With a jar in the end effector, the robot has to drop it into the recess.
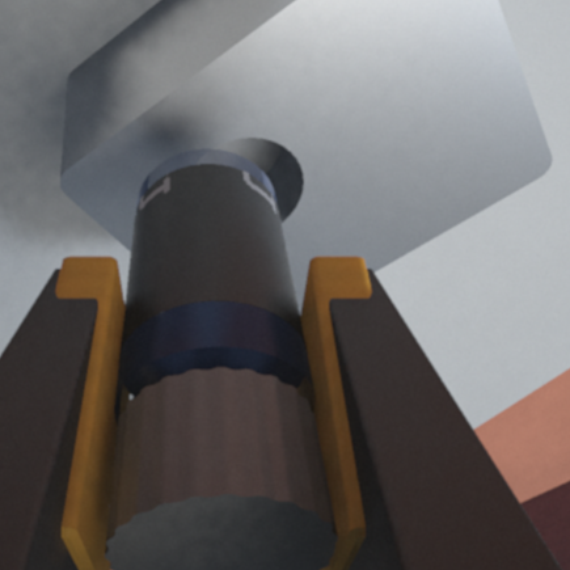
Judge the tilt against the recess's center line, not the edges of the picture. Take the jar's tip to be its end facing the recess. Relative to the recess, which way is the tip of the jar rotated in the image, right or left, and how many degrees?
Right, 6 degrees
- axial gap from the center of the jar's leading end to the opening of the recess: 15.4 mm
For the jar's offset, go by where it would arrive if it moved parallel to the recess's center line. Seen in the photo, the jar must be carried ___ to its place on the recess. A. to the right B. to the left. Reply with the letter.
A
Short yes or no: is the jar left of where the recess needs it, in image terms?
Yes
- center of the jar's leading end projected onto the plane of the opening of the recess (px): x=193, y=150
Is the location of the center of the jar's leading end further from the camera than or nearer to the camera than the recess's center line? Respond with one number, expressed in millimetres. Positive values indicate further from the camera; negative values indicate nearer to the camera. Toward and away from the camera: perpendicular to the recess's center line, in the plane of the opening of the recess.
-11.5
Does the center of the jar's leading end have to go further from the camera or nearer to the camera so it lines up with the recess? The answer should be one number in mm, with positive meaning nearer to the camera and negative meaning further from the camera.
-11.5
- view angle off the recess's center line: 36 deg
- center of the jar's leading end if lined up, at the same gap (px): x=262, y=245
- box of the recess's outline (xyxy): [183, 137, 303, 239]
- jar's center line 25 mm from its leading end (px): x=211, y=322
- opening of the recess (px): x=244, y=191
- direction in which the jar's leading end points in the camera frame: [-0.04, -0.63, 0.77]
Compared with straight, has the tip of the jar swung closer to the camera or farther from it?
farther
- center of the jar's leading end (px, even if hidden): x=206, y=202
